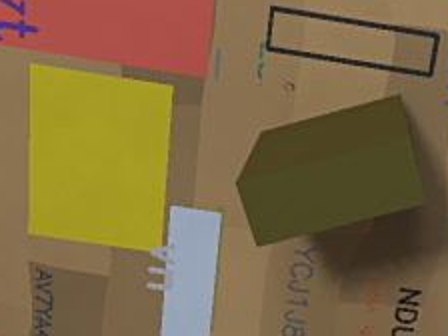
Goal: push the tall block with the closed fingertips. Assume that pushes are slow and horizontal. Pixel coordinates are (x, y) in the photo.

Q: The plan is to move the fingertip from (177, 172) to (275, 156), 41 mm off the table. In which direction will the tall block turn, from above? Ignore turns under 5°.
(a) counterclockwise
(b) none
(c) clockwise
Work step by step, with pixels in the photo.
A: In the photo, it goes mostly right.
The center of mass is at (335, 163). Projected to the push's height, it's at (334, 172).
The push's line passes above the center of mass.
Pushing right, above the center of mass, turns it clockwise.
Answer: c
